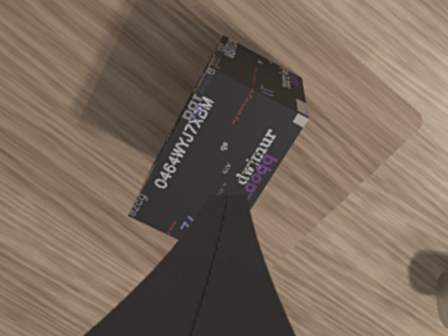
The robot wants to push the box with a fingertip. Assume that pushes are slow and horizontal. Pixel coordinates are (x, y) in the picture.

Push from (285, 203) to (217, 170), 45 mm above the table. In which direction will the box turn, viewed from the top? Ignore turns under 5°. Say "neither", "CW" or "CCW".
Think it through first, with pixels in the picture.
In the picture, it goes mostly left.
The center of mass is at (221, 141). Projected to the push's height, it's at (219, 148).
The push's line passes below the center of mass.
Pushing left, below the center of mass, turns it clockwise.
Answer: CW
